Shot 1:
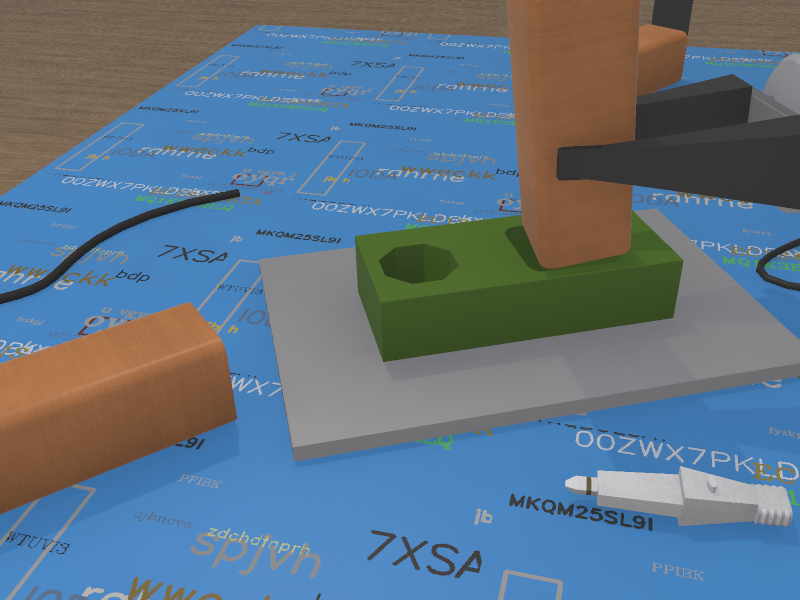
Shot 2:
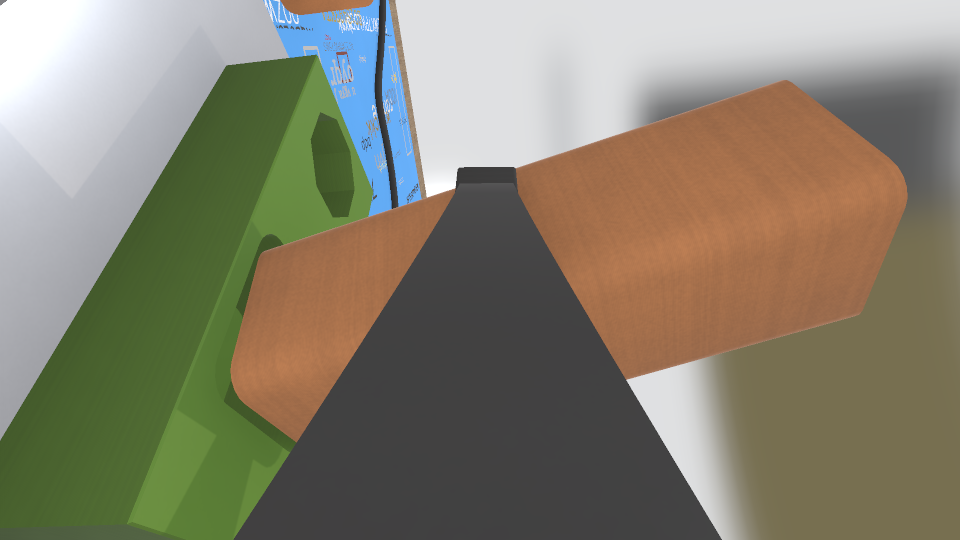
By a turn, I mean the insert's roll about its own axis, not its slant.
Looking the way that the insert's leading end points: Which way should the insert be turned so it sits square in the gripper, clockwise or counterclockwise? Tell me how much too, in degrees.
6° clockwise
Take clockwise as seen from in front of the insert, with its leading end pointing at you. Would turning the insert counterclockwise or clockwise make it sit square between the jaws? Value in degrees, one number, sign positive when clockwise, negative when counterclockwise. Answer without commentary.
-6
